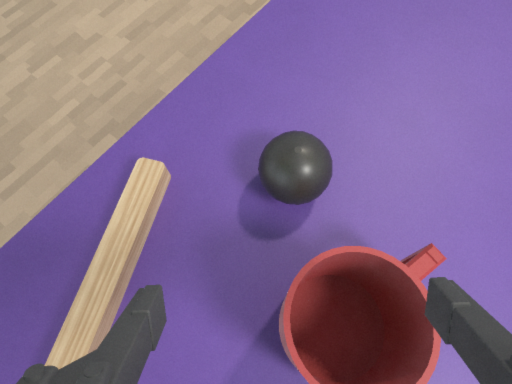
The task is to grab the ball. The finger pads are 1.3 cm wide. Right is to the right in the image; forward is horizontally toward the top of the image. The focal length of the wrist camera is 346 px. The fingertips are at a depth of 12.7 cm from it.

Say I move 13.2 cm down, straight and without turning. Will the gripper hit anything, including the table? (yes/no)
yes

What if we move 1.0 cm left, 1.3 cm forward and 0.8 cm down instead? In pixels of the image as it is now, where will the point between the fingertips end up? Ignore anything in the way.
(267, 267)

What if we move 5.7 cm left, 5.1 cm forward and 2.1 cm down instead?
(169, 194)
